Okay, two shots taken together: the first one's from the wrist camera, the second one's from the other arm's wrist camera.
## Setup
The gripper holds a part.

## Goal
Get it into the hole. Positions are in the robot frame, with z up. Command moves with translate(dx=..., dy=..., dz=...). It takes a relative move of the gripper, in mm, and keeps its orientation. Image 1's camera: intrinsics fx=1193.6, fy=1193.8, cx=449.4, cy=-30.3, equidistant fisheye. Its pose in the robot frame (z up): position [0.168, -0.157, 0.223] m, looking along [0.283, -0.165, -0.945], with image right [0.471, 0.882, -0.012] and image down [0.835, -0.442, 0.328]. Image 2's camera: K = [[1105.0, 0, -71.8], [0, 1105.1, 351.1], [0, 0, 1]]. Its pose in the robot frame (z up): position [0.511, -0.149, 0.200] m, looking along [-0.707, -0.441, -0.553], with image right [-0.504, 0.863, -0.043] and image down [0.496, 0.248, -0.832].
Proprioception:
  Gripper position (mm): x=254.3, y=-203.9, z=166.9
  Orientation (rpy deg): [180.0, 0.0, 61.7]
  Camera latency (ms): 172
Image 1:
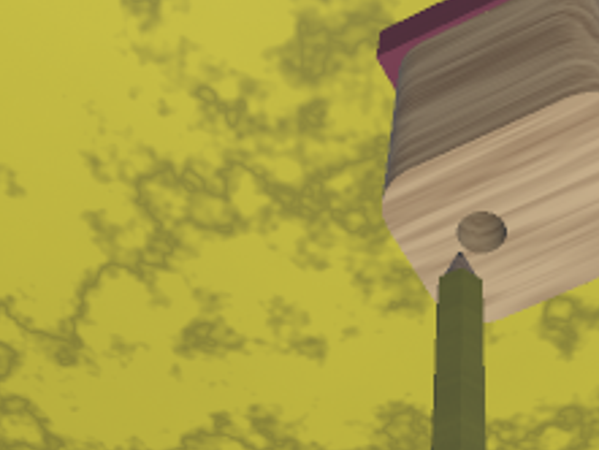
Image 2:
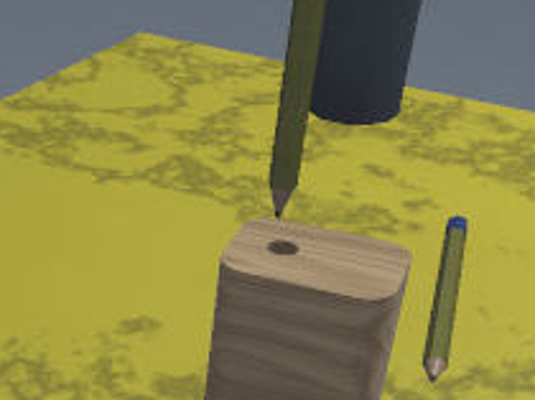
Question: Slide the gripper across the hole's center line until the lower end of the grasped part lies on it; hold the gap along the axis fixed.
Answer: translate(dx=2.0, dy=2.7, dz=0.0)
